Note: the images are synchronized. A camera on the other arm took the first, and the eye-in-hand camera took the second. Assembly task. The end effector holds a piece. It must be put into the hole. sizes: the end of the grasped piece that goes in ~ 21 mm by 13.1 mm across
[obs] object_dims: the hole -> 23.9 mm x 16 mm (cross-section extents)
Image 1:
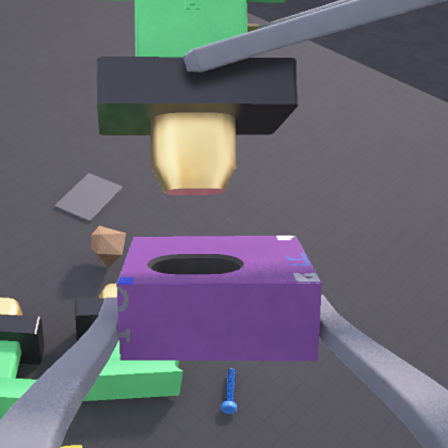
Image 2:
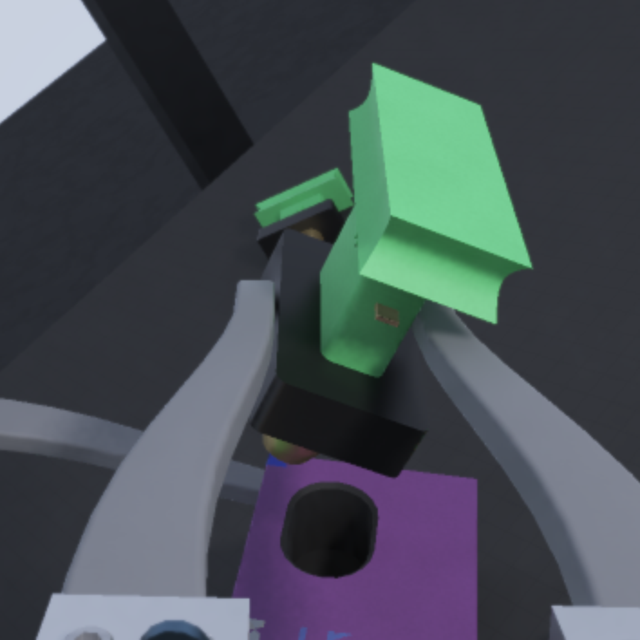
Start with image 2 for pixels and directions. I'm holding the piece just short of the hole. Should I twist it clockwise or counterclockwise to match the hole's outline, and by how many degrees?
Clockwise, 8 degrees.
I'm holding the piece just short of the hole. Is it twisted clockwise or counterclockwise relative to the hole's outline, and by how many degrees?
Counterclockwise, 8 degrees.
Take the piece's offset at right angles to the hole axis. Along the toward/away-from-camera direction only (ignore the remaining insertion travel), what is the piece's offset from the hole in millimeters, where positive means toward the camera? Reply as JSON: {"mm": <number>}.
{"mm": -1.0}
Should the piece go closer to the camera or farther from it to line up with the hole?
Closer
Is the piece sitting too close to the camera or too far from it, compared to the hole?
Too far
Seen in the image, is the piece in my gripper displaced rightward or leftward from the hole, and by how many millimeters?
Leftward, 8.7 mm
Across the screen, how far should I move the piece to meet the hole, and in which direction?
8.7 mm to the right
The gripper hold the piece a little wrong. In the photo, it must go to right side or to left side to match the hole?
Right side
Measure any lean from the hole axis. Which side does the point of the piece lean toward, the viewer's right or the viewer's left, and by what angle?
The viewer's left, 22°
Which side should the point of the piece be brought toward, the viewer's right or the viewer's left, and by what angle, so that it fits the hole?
The viewer's right, 22°
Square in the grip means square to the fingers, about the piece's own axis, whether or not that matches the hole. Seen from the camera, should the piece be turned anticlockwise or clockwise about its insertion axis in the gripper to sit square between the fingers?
Anticlockwise
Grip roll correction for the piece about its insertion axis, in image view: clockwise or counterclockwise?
counterclockwise
